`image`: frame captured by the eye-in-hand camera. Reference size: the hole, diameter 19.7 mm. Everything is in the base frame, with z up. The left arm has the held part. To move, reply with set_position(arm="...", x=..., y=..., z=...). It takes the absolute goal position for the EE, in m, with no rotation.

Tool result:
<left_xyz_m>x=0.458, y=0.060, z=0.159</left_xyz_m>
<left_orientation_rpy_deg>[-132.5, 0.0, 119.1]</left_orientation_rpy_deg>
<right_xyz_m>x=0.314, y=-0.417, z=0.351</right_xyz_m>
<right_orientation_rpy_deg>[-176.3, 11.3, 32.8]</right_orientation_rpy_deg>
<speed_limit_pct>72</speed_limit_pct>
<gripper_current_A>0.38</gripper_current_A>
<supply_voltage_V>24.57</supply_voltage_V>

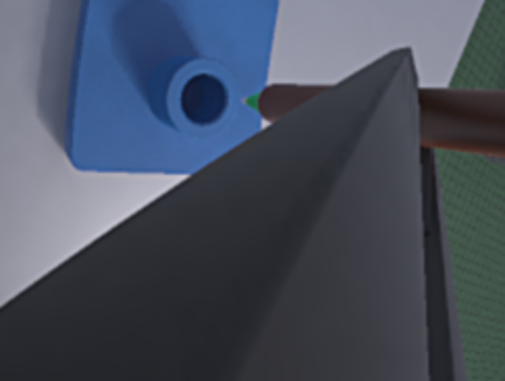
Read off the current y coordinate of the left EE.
0.060 m
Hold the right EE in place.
set_position(arm="right", x=0.314, y=-0.417, z=0.351)
